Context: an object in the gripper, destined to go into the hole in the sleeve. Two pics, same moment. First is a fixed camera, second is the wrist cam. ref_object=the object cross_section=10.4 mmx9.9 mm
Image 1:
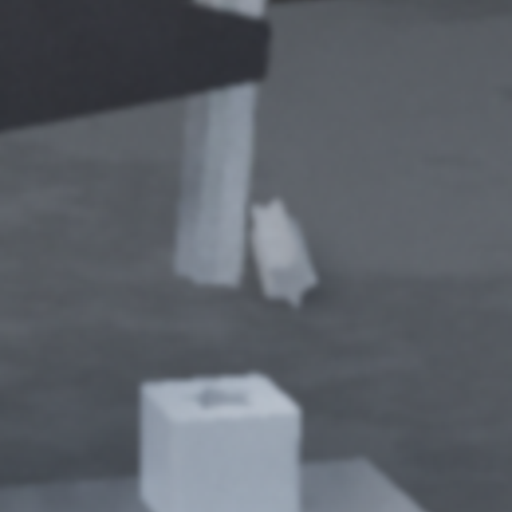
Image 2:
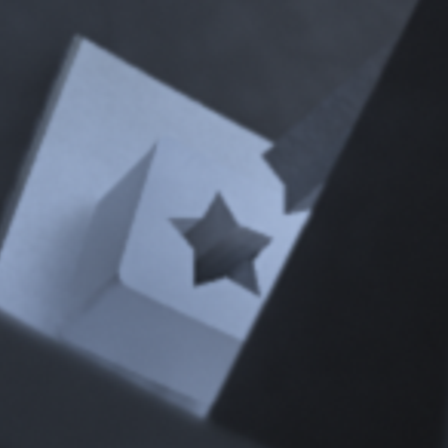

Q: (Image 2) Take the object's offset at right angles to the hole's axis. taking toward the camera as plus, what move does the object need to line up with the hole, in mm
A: -1.2 mm
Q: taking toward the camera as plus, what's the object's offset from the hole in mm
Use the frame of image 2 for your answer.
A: +1.2 mm
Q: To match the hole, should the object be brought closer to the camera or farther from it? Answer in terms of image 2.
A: Farther
